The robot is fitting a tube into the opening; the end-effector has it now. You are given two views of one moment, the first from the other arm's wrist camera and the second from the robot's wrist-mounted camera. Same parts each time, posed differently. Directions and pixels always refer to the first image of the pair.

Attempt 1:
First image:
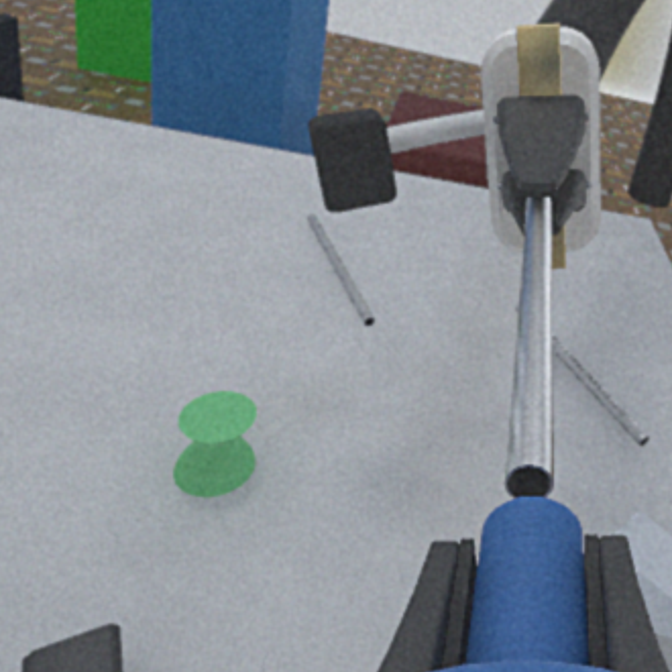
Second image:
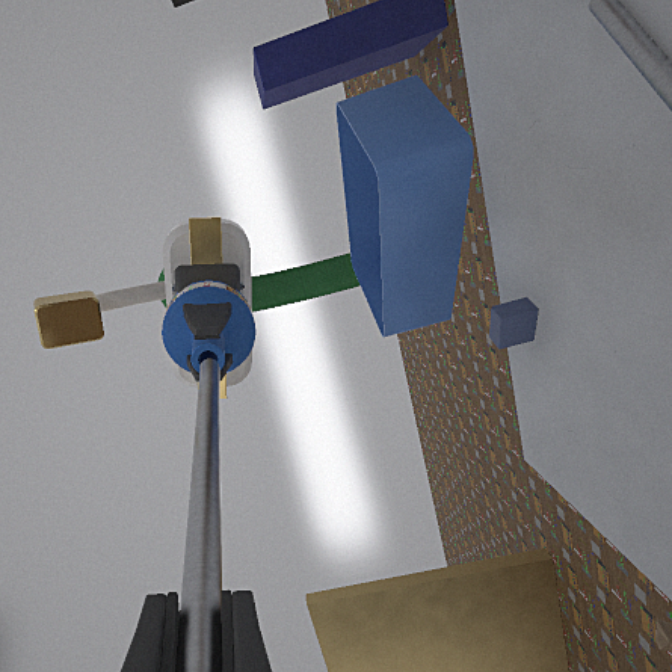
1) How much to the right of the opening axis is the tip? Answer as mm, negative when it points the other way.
-0.8
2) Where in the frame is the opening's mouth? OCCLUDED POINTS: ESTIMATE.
(532, 533)
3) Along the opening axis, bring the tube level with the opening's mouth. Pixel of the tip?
(527, 538)

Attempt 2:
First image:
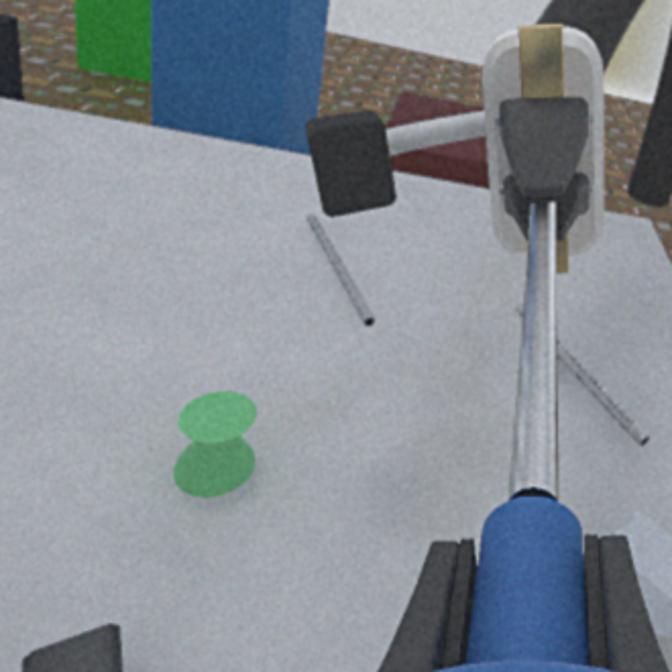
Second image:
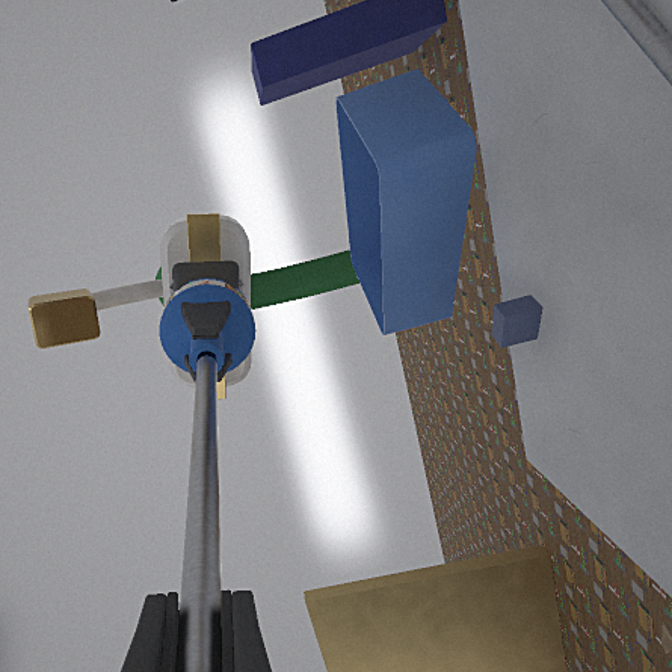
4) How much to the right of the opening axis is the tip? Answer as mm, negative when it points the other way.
0.0
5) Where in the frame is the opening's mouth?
(532, 533)
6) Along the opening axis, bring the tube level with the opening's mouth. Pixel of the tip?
(532, 533)

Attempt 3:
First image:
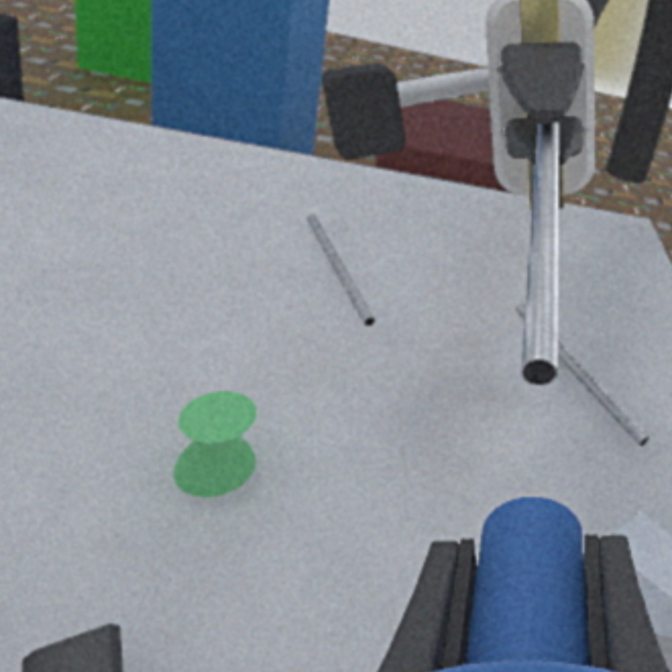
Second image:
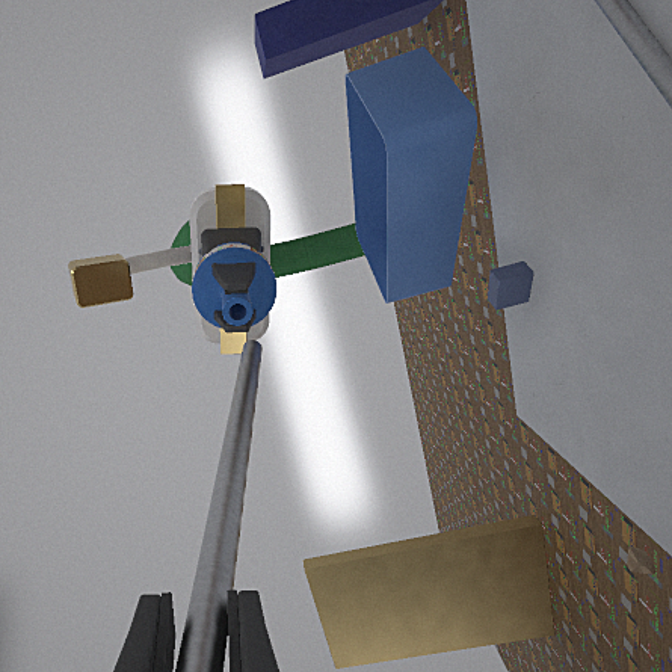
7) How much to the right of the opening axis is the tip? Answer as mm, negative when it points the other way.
0.4
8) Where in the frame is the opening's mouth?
(532, 533)
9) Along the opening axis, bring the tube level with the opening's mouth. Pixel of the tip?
(534, 553)

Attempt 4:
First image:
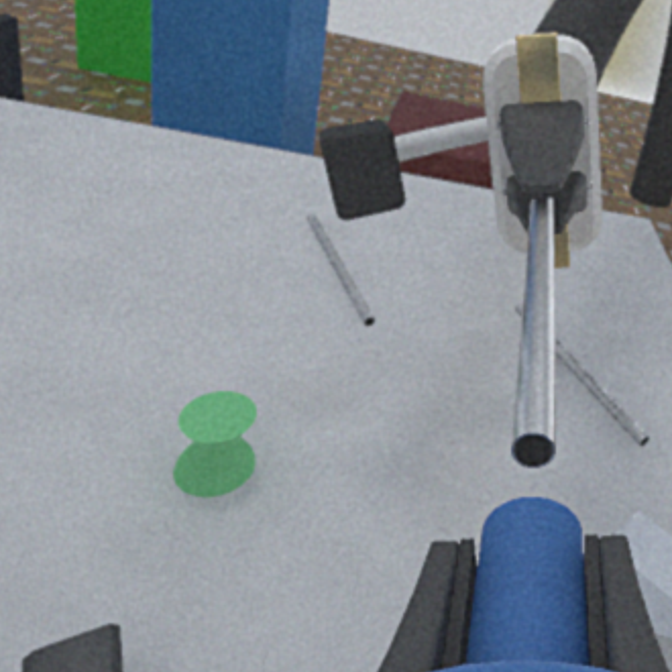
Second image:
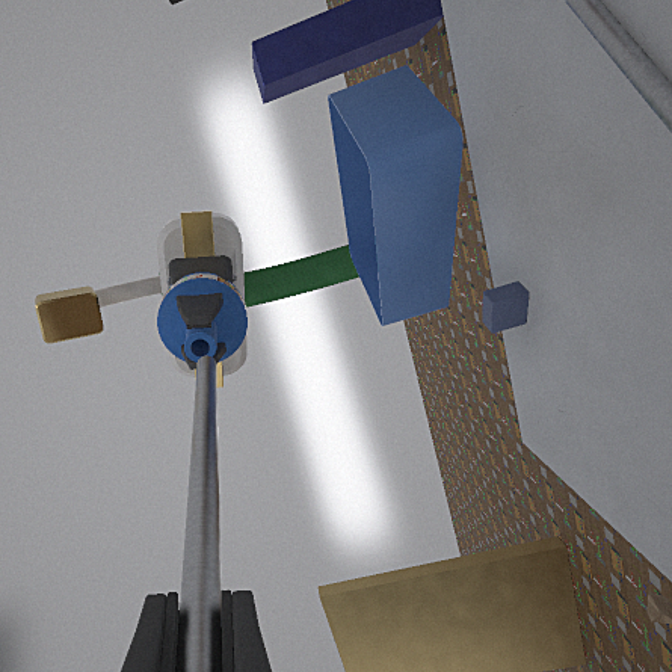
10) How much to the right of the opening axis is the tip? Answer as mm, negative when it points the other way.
-0.3
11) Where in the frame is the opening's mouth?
(532, 533)
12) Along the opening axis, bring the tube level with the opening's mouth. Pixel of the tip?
(529, 551)
